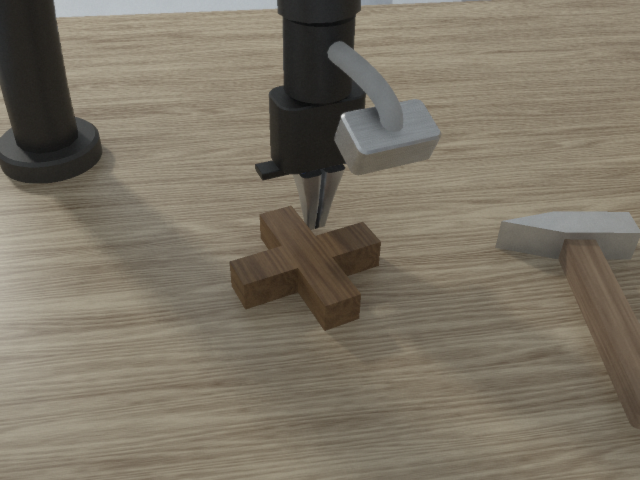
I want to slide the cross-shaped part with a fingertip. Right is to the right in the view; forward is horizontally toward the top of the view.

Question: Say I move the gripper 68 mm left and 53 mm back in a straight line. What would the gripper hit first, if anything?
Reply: The cross-shaped part
